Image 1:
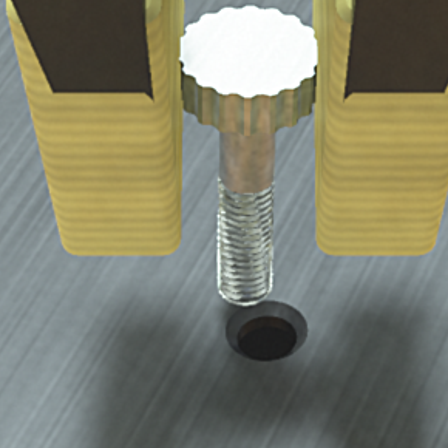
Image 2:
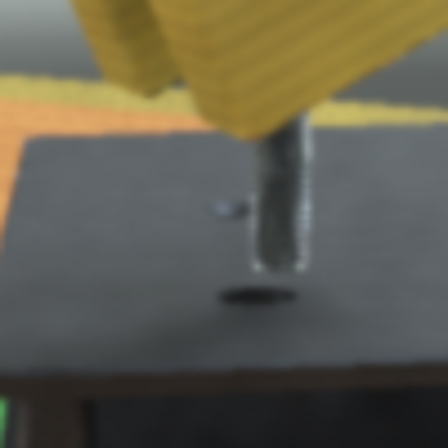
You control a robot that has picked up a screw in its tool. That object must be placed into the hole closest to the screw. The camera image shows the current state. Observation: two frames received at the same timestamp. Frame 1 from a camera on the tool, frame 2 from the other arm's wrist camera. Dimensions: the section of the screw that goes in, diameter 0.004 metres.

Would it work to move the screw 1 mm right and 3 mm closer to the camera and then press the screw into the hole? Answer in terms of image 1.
Not yet. Tilt the screw's upper end 3.5° left, pivoting on its leading end. Then make that move, and guide it straight in.
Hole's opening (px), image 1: (266, 330)
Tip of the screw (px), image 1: (244, 288)
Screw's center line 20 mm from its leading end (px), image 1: (248, 73)
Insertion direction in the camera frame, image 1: [0.04, 0.70, 0.71]
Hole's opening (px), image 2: (254, 296)
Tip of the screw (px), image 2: (279, 264)
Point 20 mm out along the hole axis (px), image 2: (247, 9)
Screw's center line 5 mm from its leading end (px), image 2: (281, 195)
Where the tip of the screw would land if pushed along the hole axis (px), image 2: (279, 287)
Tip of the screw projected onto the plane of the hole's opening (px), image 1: (245, 304)
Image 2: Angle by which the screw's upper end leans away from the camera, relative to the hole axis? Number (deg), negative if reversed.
-2.3
